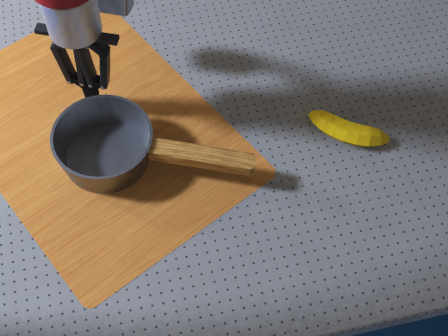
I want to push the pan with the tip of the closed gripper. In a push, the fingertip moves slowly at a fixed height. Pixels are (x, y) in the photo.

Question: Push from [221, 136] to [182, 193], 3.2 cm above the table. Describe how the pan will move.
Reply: It slides, and turns clockwise by about 35° (seen from above).
